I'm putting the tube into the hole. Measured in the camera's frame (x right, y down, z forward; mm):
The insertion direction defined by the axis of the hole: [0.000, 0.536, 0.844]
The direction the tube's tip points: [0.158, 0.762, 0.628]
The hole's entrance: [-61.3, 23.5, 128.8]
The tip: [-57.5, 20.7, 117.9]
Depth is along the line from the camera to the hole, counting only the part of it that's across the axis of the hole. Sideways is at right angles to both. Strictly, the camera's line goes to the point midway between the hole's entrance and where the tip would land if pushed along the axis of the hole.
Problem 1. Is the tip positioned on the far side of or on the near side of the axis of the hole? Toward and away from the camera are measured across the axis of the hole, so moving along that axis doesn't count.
near side
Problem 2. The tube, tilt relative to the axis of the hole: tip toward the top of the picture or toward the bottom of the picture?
down
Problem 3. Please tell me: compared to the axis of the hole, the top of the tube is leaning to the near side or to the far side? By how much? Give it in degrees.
19° to the far side
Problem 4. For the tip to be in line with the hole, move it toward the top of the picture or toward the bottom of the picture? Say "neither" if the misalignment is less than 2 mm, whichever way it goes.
neither
